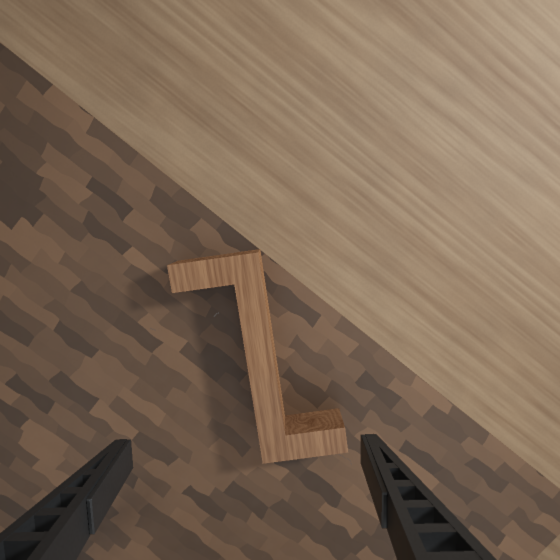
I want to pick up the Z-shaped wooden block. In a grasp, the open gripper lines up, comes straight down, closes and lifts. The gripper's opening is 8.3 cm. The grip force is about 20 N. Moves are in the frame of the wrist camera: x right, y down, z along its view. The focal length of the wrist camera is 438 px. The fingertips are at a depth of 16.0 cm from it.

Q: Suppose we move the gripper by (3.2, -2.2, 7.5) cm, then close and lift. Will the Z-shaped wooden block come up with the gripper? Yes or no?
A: Yes
